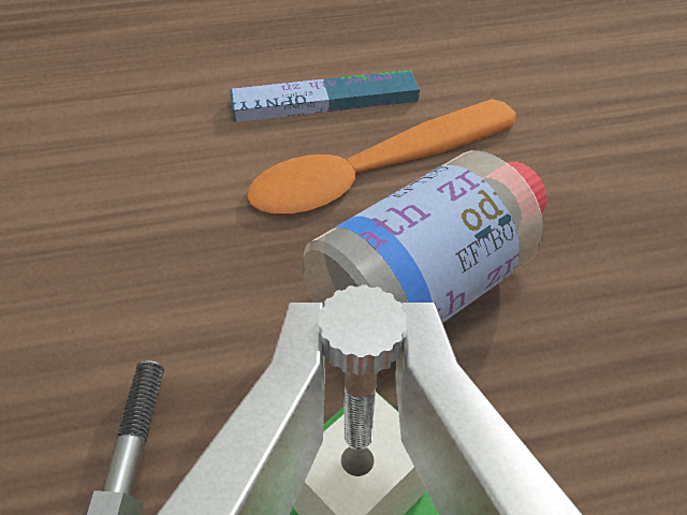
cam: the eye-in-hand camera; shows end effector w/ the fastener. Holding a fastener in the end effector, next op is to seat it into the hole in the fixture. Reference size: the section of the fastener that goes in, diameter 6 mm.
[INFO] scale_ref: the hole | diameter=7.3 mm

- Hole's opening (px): [357, 460]
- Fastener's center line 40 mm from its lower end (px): [362, 325]
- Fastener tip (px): [358, 437]
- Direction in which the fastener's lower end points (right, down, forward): [0.00, 0.66, 0.76]
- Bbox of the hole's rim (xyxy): [340, 444, 374, 476]
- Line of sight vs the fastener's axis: 26.2 degrees
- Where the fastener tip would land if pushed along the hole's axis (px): [357, 460]
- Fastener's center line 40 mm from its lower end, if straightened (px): [362, 325]
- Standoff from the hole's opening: 11.2 mm
